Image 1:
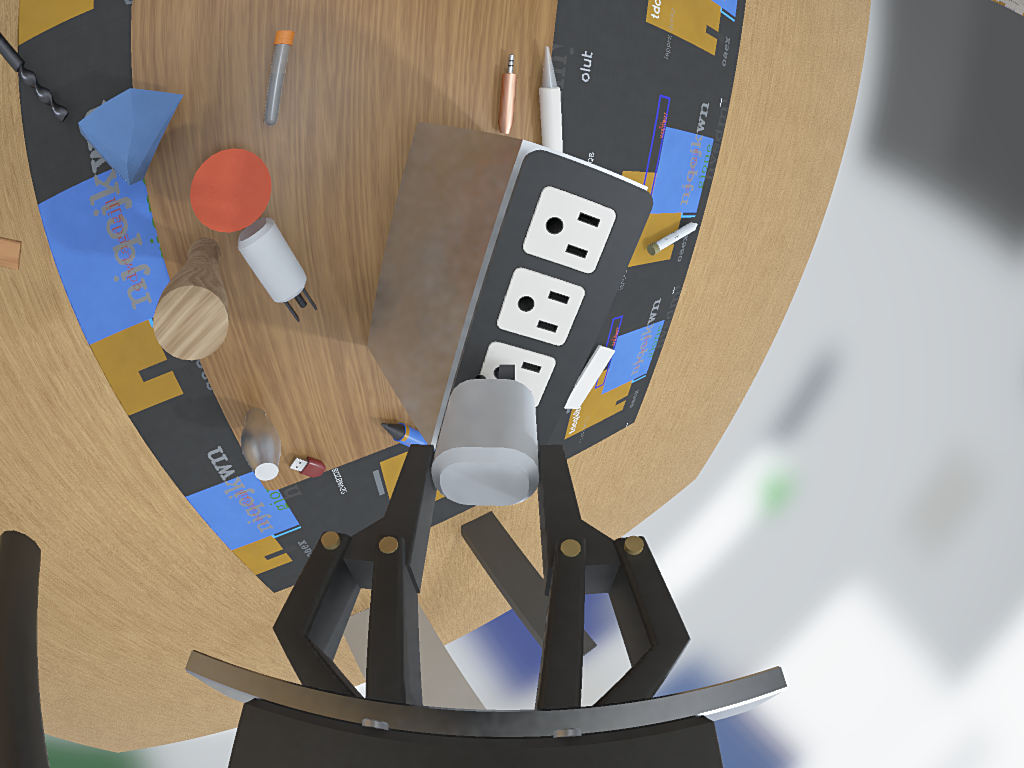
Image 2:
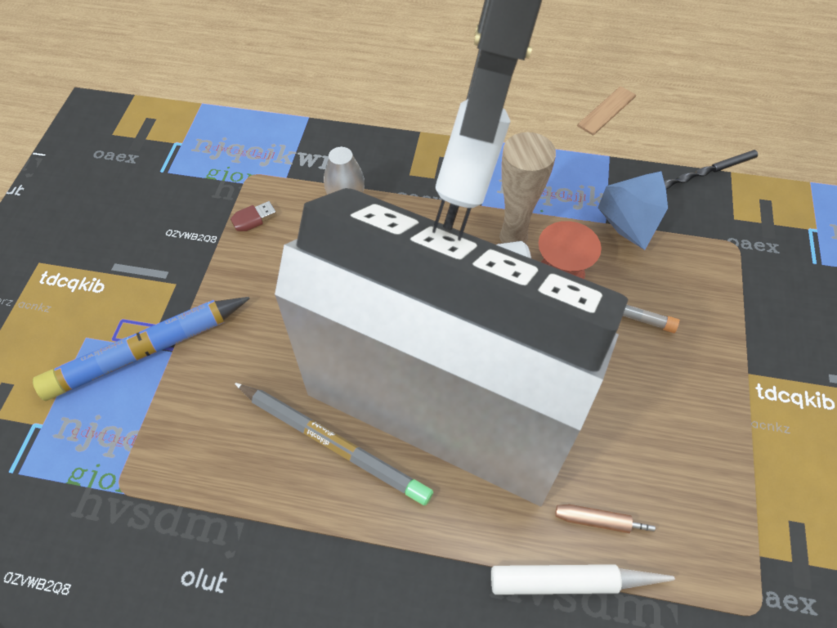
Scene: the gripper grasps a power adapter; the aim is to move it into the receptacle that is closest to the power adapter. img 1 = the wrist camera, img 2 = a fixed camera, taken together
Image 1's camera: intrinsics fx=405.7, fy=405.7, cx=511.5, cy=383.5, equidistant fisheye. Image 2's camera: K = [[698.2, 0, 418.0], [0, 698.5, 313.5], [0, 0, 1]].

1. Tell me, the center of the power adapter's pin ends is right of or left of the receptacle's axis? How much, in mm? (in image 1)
Left, 8 mm

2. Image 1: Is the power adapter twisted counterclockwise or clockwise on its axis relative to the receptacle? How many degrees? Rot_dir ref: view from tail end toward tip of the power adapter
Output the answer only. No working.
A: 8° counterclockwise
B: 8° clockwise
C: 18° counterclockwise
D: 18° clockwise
C

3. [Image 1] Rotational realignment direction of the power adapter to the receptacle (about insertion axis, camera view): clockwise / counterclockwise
clockwise

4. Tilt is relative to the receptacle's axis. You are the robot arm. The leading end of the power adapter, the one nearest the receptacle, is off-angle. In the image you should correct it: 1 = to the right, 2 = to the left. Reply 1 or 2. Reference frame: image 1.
2

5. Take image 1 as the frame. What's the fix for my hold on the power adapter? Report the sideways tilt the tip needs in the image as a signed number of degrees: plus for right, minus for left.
-2°

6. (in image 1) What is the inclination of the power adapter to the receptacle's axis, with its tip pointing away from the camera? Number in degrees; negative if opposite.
1

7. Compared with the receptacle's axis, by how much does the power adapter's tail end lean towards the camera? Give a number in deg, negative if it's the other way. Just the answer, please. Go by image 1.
1
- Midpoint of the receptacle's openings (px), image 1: (514,376)
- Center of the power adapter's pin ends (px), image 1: (494,379)
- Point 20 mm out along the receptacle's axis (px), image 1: (515,403)
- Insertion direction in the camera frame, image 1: [-0.02, -0.52, 0.85]
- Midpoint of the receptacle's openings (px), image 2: (444,241)
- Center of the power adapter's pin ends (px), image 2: (446,232)
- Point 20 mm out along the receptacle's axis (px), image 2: (456,202)
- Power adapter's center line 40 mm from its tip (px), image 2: (472,152)
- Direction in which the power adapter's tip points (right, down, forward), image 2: [-0.28, 0.87, 0.41]
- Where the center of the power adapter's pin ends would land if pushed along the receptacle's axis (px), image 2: (445,236)
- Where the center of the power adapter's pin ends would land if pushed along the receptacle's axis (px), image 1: (494,376)

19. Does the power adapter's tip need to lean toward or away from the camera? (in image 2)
It needs to lean away from the camera.

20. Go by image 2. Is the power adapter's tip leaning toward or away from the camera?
It's leaning toward the camera.
